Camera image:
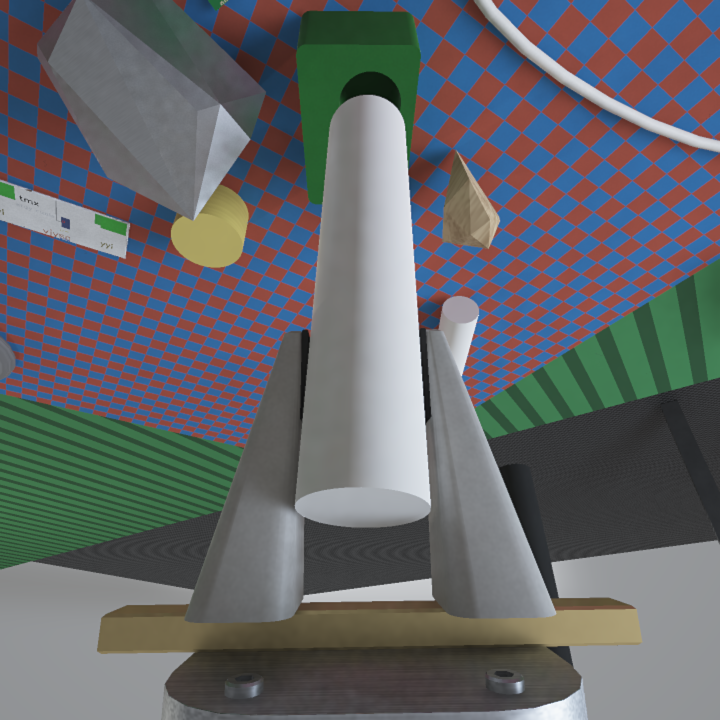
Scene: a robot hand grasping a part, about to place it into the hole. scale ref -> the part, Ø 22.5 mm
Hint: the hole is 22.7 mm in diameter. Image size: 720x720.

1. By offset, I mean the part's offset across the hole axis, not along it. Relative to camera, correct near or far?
Far

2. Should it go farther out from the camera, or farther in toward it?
Farther out from the camera, 11.6 mm.

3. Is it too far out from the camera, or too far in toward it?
Too far in toward the camera, 11.6 mm.

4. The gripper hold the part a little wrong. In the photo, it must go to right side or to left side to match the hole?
Right side

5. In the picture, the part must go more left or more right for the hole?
More right

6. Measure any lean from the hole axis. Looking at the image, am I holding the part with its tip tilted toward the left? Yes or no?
No

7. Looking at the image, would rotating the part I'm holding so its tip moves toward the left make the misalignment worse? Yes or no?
No
